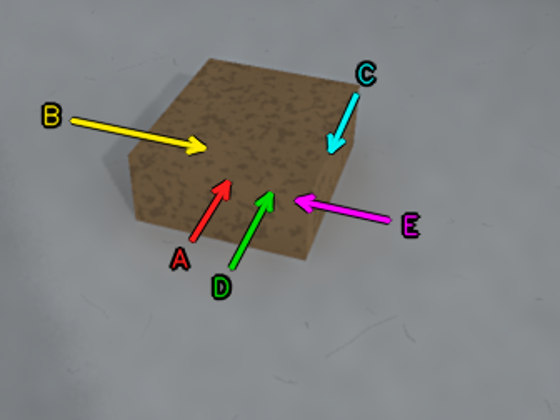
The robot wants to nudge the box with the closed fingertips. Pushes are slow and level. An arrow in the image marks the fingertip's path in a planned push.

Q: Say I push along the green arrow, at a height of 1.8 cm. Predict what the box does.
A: It slides, and turns counterclockwise by about 10° (seen from above).
